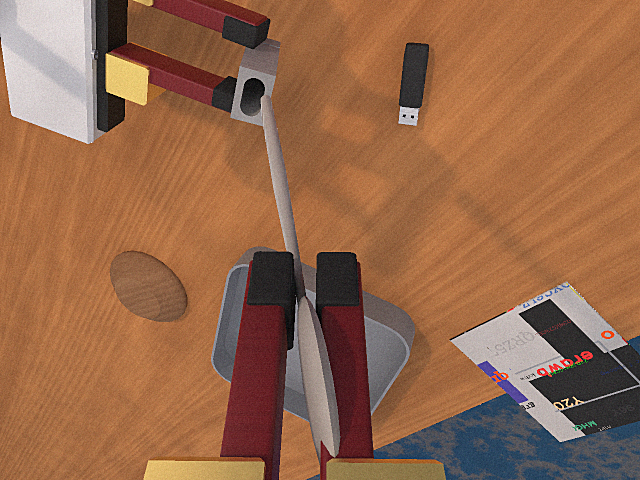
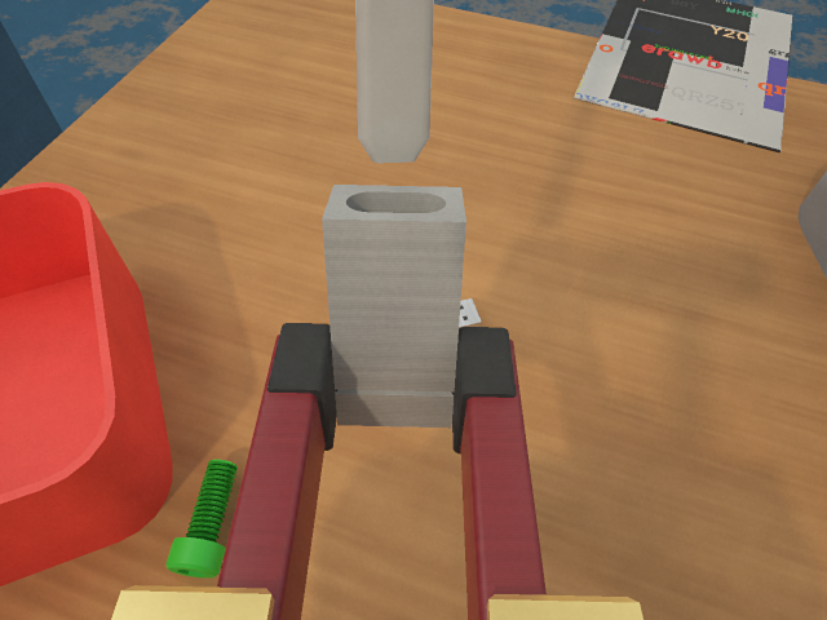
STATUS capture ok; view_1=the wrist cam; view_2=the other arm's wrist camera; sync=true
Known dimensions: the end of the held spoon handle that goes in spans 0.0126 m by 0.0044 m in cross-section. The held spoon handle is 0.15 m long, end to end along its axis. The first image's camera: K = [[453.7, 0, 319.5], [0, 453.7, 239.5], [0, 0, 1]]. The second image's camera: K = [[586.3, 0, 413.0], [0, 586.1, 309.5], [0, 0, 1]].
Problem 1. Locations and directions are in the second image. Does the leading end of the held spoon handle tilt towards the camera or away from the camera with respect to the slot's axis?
towards

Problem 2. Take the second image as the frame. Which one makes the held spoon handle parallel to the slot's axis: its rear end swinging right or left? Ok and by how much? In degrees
left, 1°

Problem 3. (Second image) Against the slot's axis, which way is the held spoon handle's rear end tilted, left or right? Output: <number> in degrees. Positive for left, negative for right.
-1

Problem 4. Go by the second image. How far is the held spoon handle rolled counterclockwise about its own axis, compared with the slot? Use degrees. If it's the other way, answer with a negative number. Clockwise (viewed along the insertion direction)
16

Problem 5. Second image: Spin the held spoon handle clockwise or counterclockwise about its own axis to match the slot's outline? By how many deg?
clockwise, 16°

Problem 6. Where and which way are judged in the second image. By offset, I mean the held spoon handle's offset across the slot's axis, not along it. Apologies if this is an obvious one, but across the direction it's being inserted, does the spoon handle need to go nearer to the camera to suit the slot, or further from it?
nearer

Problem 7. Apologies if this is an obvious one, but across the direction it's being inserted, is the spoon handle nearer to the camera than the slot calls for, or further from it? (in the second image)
further
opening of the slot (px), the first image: x=252, y=97
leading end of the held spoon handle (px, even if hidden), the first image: x=265, y=105
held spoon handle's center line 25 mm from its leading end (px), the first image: x=271, y=135
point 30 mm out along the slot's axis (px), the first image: x=245, y=130
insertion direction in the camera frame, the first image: [-0.02, -0.64, 0.76]
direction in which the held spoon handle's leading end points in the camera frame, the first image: [-0.17, -0.67, 0.72]
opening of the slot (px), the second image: x=396, y=202
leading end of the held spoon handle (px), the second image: x=393, y=161
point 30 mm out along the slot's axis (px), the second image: x=395, y=6
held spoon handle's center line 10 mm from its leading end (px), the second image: x=394, y=101
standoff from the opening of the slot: 5.1 mm
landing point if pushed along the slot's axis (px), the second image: x=394, y=188
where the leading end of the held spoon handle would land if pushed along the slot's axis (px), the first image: x=266, y=100

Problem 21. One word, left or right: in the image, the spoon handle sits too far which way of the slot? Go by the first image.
right
